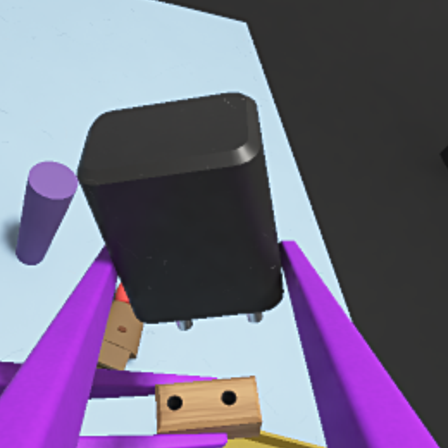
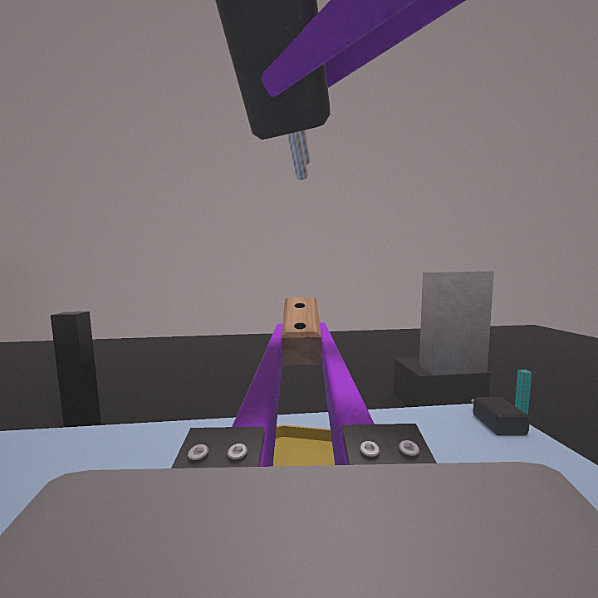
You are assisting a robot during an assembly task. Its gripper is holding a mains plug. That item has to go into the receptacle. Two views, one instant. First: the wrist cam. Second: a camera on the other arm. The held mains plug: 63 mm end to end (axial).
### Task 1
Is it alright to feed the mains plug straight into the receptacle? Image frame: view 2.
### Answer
No. Tilt the mains plug's rear end 11 degrees to the right and 11 degrees further from the camera, pivoting on its tip. Roll it 6 degrees anticlockwise, as seen from its rear end. Shift the mains plug 2.8 mm to the left and 4.1 mm nearer to the camera. Then push it straight in.
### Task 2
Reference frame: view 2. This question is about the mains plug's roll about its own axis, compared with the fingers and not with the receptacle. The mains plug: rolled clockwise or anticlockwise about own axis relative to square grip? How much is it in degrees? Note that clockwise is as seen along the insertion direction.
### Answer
1 degree clockwise
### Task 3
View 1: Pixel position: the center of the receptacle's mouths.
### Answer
(201, 400)
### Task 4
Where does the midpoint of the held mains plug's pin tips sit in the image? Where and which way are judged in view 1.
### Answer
(220, 321)
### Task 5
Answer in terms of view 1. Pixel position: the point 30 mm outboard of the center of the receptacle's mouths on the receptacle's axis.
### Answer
(202, 363)
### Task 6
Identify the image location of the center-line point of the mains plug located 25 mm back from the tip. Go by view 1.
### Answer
(202, 257)
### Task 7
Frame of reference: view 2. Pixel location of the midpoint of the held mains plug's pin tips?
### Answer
(304, 170)
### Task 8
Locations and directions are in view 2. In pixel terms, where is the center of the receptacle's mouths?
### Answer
(299, 315)
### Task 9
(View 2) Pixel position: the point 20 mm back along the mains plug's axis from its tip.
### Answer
(292, 109)
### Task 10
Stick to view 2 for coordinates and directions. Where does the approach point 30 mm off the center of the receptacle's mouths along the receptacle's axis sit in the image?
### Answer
(298, 253)
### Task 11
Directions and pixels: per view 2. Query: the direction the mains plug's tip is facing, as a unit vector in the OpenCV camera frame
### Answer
[0.21, 0.76, 0.62]
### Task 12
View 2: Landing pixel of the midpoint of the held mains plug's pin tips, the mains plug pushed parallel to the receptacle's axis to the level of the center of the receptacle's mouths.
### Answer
(305, 310)
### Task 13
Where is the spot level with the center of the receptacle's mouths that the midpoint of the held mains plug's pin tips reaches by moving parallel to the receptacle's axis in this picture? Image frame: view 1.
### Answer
(214, 407)
